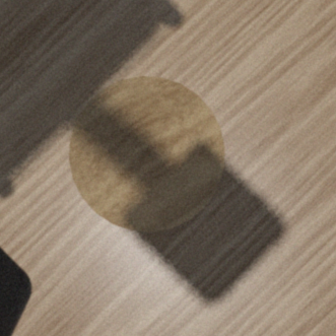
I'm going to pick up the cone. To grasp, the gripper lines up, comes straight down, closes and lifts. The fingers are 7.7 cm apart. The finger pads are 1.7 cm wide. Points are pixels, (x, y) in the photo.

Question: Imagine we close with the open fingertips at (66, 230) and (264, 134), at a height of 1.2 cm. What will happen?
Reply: It slips out as the fingers close.
